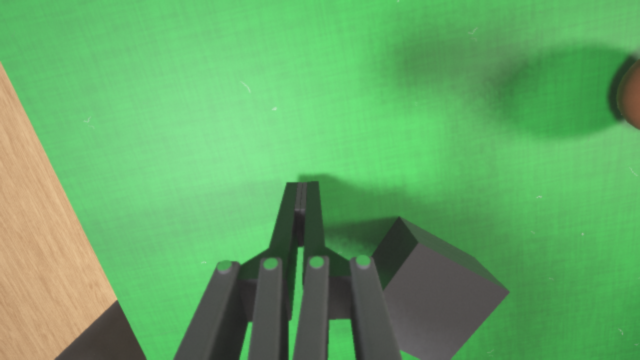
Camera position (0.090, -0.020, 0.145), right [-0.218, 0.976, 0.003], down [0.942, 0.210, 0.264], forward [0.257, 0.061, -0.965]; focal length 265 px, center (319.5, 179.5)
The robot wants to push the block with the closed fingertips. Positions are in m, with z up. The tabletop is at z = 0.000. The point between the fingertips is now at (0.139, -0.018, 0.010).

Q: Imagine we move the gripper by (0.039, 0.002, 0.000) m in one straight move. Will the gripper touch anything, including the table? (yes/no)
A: no
